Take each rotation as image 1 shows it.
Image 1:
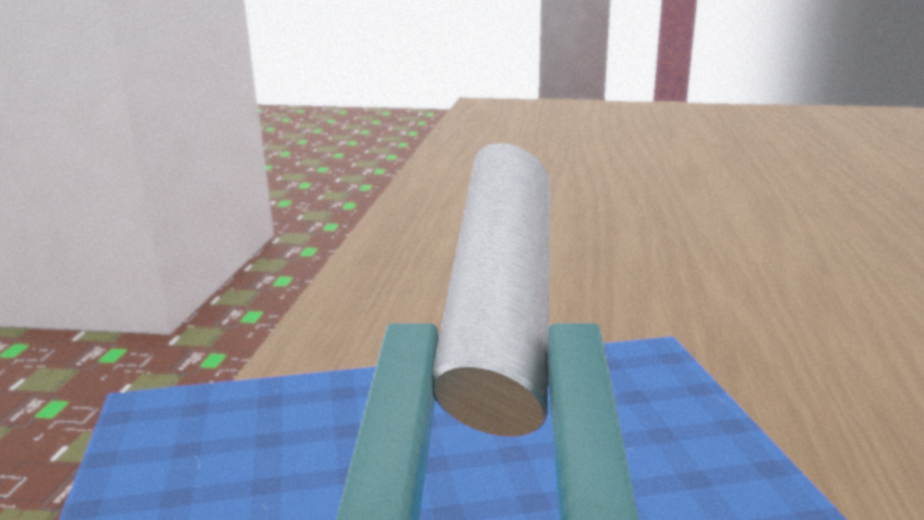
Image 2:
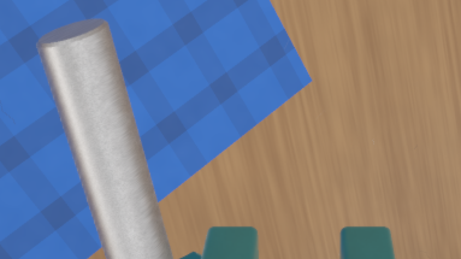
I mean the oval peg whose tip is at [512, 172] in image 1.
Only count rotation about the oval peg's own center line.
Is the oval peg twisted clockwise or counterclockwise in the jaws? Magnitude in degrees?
clockwise, 30.3°
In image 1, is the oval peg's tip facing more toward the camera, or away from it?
away
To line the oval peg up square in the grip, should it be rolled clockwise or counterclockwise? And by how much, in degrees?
counterclockwise, 30.3°
